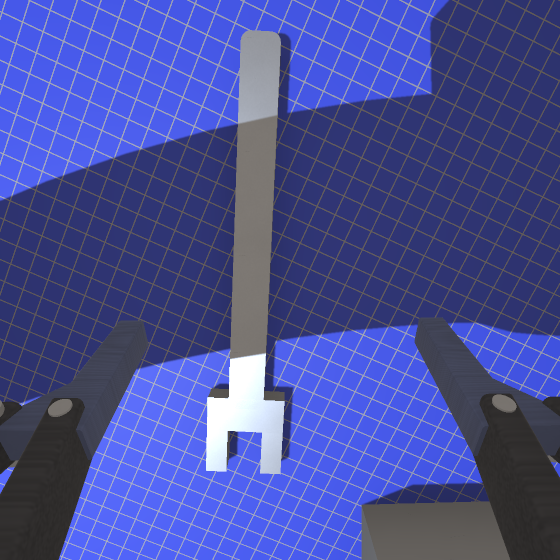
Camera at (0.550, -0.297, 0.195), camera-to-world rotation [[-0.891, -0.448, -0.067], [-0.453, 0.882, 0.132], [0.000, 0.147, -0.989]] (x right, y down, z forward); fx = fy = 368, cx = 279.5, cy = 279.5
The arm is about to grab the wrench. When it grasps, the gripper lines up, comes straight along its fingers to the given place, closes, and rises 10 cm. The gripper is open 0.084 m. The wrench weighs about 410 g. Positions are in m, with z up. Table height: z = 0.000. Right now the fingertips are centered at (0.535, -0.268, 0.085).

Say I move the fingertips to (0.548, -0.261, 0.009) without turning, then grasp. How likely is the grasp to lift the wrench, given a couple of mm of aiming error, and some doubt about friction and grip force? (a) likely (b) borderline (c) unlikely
b

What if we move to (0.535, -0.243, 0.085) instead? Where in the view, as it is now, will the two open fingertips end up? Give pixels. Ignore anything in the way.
(114, 399) and (377, 397)

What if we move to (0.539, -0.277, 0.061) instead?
(170, 287) and (395, 285)

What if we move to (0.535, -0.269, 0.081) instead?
(151, 326) and (414, 324)

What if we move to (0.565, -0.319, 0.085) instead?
(121, 135) and (414, 132)
